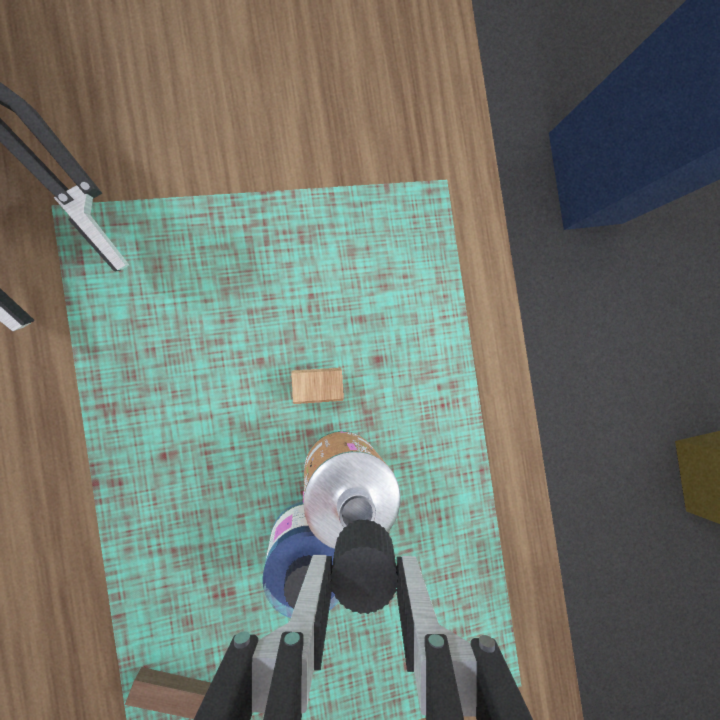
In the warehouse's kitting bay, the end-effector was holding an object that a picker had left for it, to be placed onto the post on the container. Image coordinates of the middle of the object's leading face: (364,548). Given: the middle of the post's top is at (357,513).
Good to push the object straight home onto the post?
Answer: No. Swing the object's tail end 9.8 deg right, pivoting on its leading end. Shift the object 2.4 mm right and 3.0 mm toward the camera. Then guide it straight on.
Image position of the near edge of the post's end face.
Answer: (351,496)
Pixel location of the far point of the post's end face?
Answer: (363,530)
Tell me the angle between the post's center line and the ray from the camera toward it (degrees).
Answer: 24.3
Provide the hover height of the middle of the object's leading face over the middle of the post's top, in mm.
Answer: 31.4
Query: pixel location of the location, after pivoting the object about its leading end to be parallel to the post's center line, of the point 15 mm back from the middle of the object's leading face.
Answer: (369,565)
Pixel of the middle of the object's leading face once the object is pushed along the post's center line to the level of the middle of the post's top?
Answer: (355,520)
